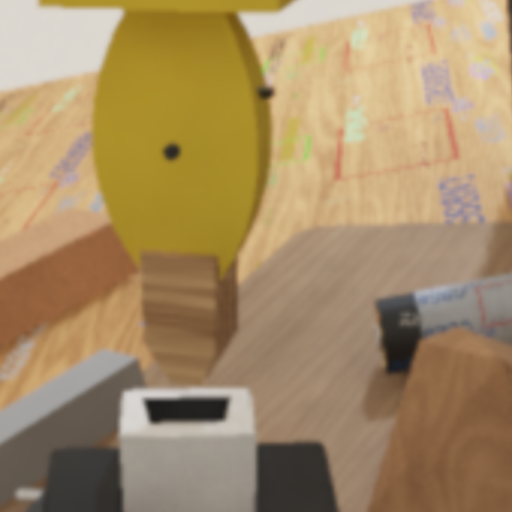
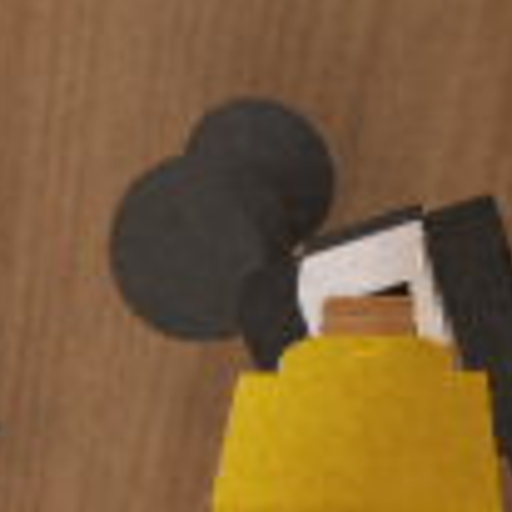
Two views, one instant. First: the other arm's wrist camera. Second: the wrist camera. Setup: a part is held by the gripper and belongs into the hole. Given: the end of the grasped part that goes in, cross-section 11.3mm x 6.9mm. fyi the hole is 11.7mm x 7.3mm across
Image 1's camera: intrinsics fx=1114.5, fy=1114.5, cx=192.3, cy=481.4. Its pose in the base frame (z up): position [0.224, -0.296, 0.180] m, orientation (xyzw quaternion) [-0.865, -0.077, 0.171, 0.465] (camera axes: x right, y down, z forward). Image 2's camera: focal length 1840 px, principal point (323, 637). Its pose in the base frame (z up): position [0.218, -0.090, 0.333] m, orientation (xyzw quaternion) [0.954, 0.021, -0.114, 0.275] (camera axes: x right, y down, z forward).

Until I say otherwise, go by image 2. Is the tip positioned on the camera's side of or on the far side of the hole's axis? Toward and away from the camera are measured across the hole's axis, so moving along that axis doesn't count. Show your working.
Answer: Image 2: tip at (369, 308), hole at (374, 320)
Image 1: tip at (188, 379), hole at (187, 409)
Let g be the gap along the axis, d the offset away from image 2's camera, and s the offset to the right in image 2
s ≈ -0.6 mm
In image 2 it looks -1.4 mm out along the axis: 0.32 g + 0.95 d = -1.4
In image 1 it looks 3.9 mm out along the axis: 0.89 g - 0.43 d - 0.17 s = 3.9
Solving: g = 3.1 mm, d = -2.5 mm
Final answer: Camera's side
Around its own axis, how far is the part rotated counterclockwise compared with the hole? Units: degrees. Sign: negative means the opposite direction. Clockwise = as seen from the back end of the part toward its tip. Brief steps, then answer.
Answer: Across its tip, its midline runs from (351, 308) to (388, 308)
Matched to the hole, that would run from (352, 314) to (387, 302)
So it's rolled about 18° clockwise
Final answer: -18
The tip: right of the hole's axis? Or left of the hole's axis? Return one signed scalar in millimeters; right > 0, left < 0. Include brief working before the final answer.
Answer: Tip at (369, 308), hole at (374, 320)
Gap along the axis ≈ 3.0 mm
Pushed straight in, it lands at (370, 300)
Its miss has a component of 4.8 px left
Scale that way ≈ 7.79 px/mm
Offset = 4.8 / 7.79 = 0.6 mm
Final answer: -0.6
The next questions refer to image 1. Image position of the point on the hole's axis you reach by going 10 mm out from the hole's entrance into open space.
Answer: (185, 337)
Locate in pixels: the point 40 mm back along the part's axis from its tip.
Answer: (180, 48)
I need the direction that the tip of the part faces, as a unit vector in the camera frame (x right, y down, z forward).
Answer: [0.02, 0.85, 0.52]
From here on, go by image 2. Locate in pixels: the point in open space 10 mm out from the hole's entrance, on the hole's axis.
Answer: (373, 346)
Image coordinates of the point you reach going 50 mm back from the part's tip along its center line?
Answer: (362, 466)
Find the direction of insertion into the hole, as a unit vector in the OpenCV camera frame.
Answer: [0.04, -0.48, 0.88]
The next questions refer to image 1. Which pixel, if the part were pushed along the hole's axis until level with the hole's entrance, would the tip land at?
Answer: (189, 400)
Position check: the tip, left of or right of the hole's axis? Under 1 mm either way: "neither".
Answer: neither
